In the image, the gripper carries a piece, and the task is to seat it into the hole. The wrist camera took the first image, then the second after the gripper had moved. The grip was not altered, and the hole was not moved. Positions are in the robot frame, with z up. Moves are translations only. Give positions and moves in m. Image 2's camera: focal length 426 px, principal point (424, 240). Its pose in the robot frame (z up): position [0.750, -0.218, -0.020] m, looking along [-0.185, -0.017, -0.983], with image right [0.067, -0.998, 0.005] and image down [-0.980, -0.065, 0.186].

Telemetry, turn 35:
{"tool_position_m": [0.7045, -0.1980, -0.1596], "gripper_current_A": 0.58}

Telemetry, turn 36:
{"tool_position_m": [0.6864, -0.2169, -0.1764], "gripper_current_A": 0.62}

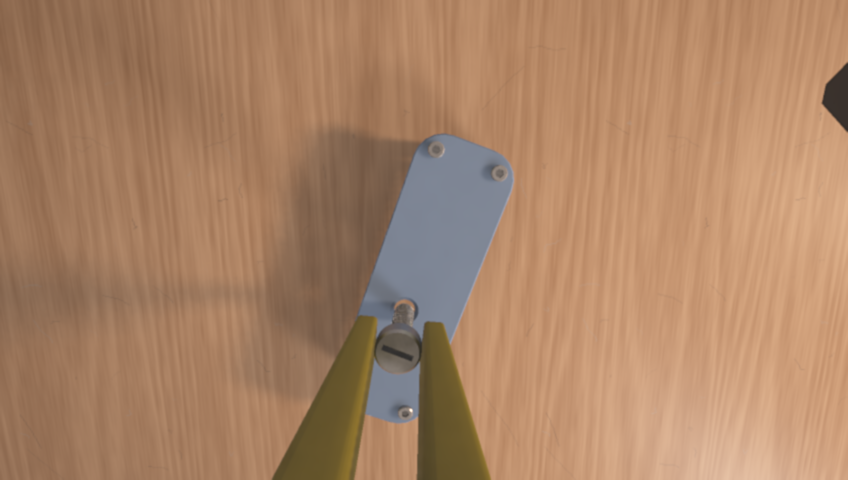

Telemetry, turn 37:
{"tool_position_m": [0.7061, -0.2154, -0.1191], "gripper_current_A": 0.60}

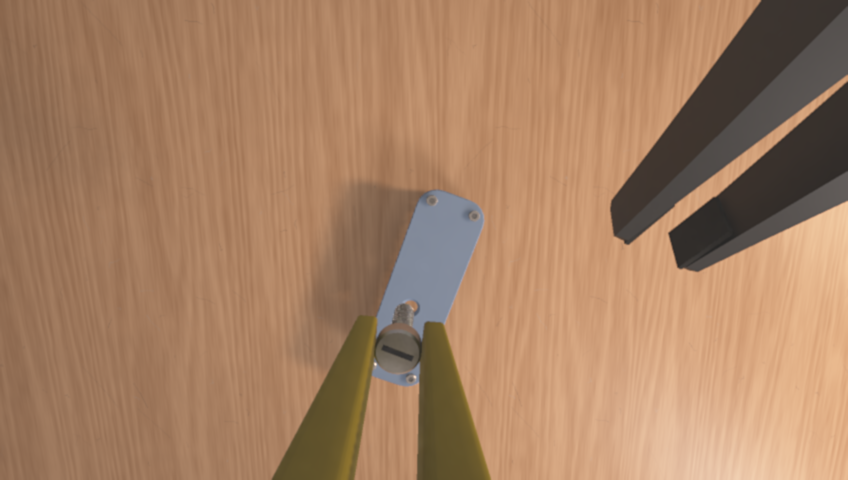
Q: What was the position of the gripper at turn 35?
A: [0.7045, -0.1980, -0.1596]

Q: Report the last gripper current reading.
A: 0.60 A

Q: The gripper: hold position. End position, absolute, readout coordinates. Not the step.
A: [0.7061, -0.2154, -0.1191]
